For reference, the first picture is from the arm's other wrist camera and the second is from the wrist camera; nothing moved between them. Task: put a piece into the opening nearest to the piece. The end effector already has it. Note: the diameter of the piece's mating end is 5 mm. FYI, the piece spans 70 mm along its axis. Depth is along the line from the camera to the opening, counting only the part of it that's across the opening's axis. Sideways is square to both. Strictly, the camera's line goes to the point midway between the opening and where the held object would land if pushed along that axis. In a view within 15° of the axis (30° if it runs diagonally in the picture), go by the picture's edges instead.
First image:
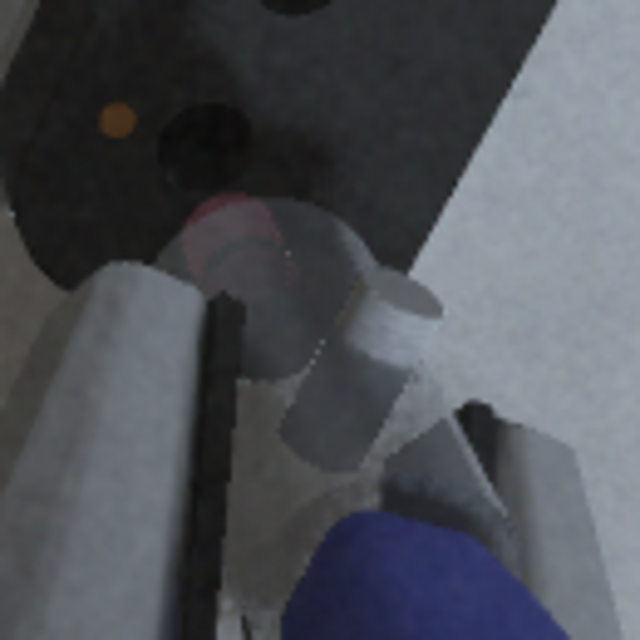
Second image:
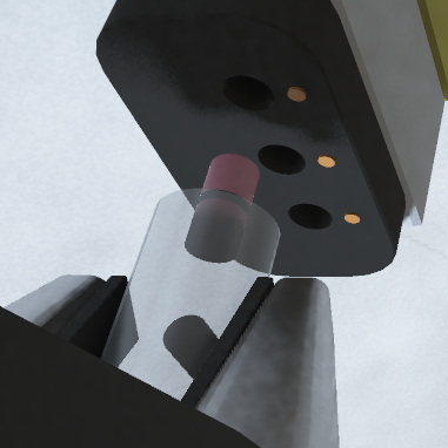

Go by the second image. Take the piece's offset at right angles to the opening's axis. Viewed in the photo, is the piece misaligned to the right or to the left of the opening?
Right
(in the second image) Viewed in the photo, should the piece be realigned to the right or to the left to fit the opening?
Left
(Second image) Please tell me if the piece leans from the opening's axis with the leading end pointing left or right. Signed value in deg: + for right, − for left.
-1
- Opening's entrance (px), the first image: (206, 148)
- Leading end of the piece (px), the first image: (228, 234)
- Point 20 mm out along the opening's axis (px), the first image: (293, 339)
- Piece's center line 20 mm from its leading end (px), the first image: (319, 447)
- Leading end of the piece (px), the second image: (235, 168)
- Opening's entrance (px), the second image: (248, 93)
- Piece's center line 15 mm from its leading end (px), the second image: (198, 288)
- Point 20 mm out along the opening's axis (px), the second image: (197, 238)
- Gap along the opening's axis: 10.7 mm
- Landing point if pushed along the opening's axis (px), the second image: (261, 94)
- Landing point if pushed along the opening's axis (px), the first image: (186, 137)
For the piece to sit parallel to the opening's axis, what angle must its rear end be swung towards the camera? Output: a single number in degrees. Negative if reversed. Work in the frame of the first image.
-1
